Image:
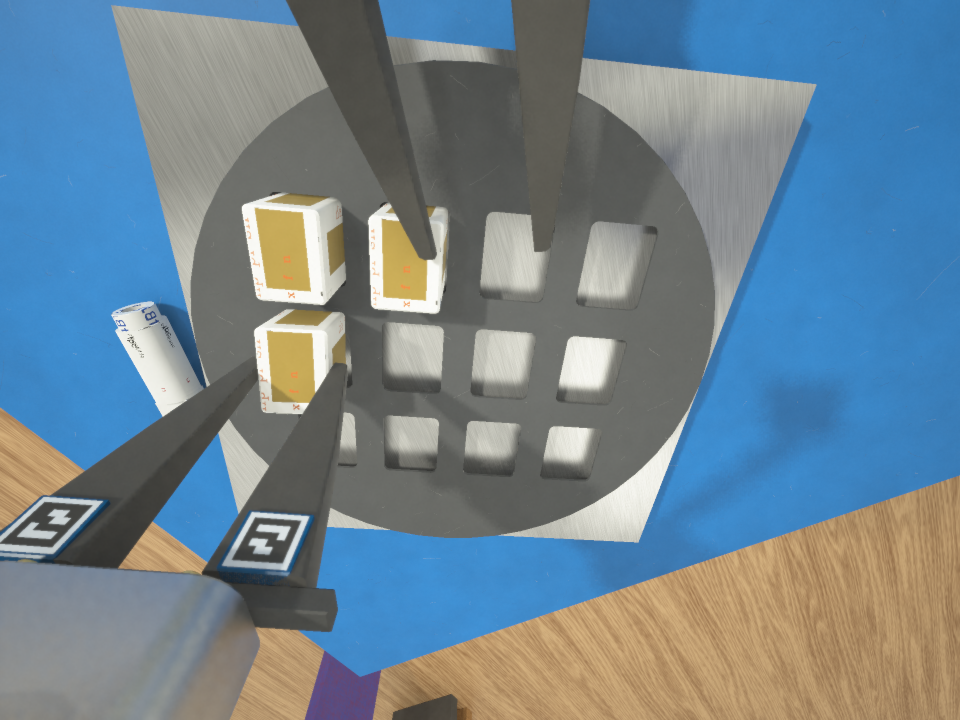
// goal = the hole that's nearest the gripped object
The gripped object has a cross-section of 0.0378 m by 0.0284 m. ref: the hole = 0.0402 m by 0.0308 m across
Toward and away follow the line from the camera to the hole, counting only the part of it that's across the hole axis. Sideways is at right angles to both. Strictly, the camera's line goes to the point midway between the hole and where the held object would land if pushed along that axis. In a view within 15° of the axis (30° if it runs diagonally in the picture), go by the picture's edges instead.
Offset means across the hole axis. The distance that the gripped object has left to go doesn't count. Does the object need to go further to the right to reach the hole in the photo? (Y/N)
Y
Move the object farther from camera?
Yes
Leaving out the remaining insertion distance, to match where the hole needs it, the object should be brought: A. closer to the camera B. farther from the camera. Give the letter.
B
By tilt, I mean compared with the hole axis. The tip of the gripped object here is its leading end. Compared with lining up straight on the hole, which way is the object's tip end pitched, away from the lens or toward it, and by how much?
Away from the lens, 10°
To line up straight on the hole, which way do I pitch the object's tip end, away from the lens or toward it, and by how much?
Toward the lens, 10°
